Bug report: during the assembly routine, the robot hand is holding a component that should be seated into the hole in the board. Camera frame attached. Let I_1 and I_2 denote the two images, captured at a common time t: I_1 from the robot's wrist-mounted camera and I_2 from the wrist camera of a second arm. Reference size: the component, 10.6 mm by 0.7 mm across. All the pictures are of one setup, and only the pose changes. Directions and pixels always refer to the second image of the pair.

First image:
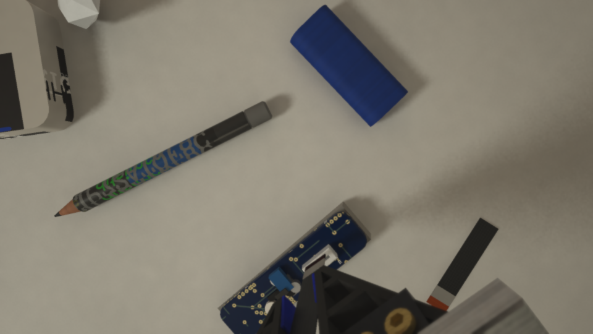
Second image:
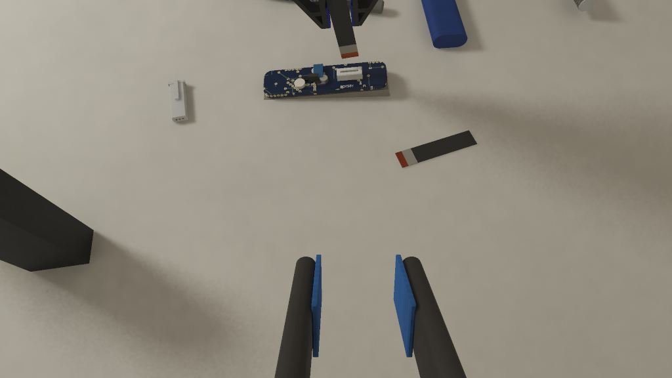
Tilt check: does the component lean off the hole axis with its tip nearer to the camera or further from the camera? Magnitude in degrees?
0°

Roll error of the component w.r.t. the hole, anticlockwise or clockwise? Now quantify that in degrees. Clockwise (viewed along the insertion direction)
clockwise, 2°

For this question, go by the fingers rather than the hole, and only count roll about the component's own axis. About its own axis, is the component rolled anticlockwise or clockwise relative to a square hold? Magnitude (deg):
0°

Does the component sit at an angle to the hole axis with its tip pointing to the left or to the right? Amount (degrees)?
right, 7°

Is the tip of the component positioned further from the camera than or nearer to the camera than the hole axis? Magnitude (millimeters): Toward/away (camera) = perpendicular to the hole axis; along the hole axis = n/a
further, 4 mm

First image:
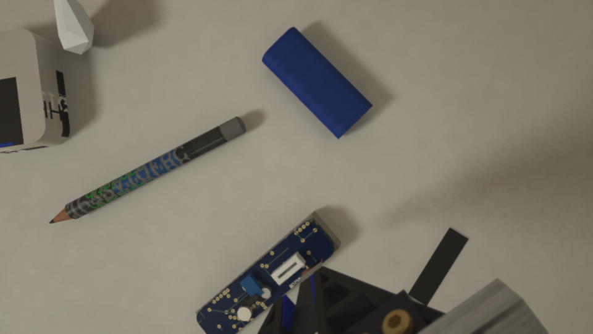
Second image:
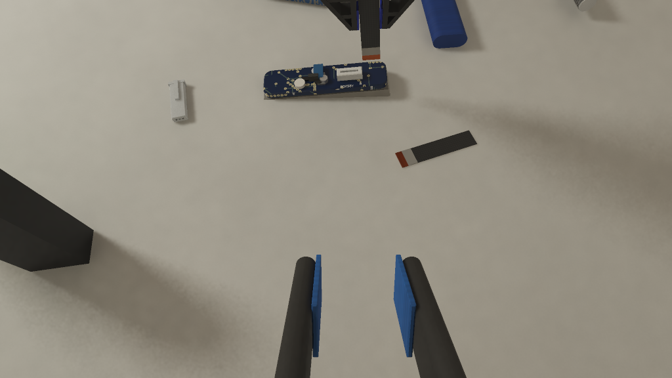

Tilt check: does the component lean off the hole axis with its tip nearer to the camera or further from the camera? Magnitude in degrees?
further, 3°

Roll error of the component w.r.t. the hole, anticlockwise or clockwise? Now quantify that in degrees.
clockwise, 2°

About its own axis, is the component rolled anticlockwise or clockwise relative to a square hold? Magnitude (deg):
0°

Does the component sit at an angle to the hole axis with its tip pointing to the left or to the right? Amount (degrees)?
right, 1°

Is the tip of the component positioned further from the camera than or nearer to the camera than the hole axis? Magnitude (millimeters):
nearer, 3 mm

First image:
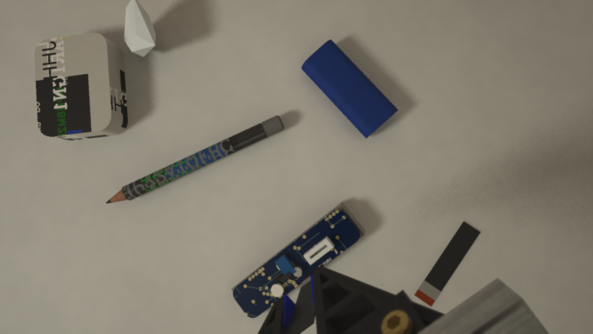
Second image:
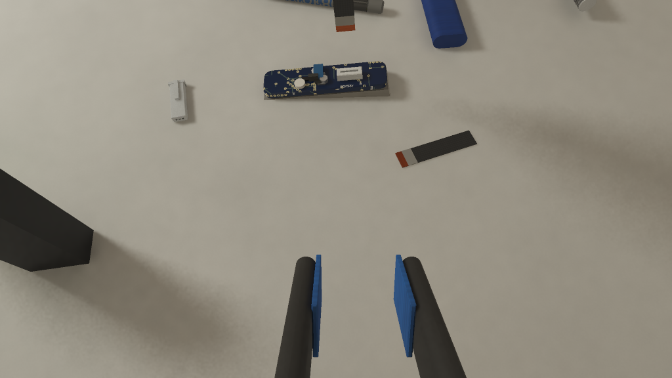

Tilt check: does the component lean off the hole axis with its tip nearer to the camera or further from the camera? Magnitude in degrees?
0°

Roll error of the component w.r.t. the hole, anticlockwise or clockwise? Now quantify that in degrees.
0°

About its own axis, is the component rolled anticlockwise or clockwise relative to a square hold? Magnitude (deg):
0°

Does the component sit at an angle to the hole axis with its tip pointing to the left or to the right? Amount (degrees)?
0°

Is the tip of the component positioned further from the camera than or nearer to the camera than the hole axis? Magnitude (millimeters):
0 mm

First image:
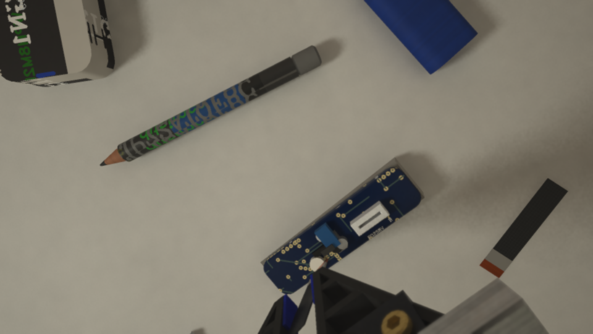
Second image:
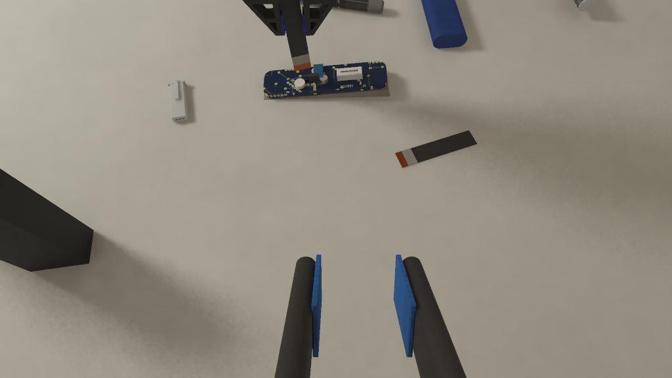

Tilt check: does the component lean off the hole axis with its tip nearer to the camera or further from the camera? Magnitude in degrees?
nearer, 8°

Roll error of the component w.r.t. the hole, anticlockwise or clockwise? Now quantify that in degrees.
anticlockwise, 12°

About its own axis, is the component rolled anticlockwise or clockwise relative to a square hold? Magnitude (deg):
anticlockwise, 12°

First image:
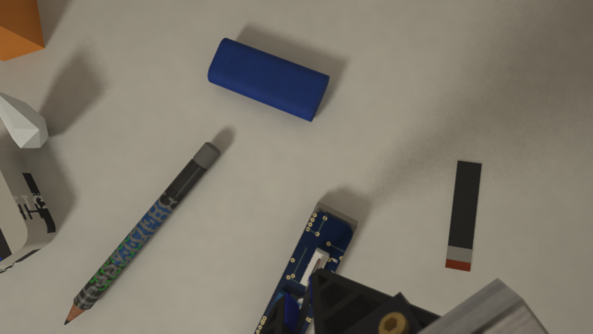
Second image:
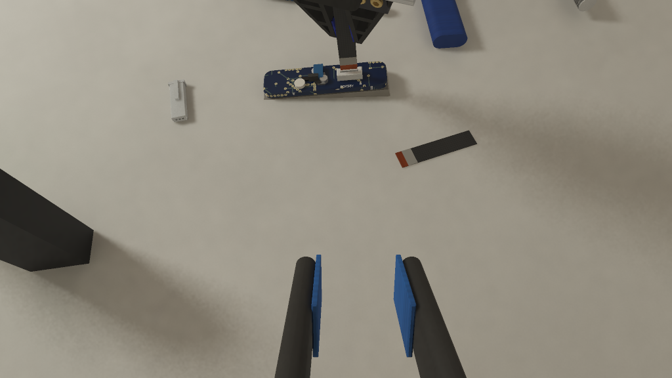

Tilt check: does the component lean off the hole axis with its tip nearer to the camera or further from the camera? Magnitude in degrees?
0°

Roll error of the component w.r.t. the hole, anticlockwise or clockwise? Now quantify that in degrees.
0°

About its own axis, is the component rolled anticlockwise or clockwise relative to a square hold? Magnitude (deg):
anticlockwise, 26°

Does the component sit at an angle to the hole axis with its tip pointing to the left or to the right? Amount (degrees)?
0°

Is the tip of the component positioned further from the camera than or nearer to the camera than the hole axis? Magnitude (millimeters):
0 mm

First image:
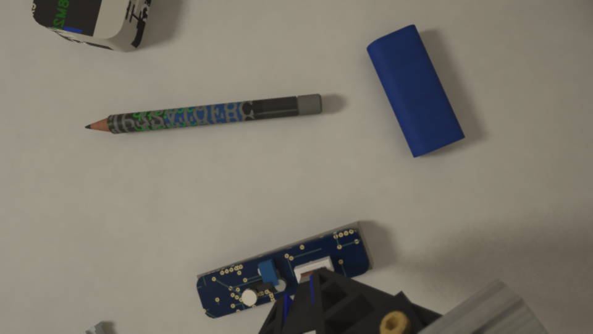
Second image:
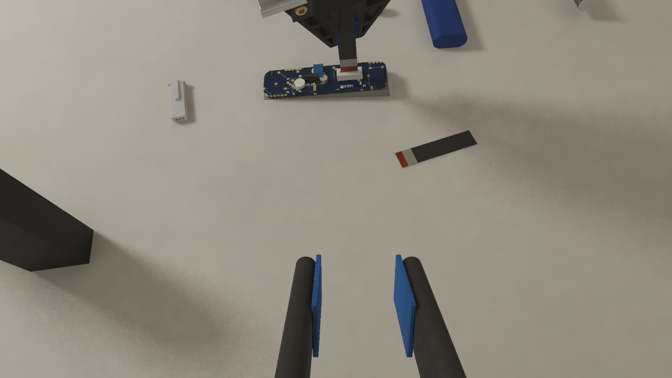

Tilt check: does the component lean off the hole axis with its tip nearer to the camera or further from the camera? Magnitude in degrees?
0°

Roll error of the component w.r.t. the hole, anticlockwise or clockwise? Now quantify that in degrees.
0°

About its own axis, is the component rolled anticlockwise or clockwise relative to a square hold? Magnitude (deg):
clockwise, 19°

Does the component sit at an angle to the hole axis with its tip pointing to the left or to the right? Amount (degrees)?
0°

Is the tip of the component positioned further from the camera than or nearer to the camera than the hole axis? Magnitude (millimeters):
0 mm
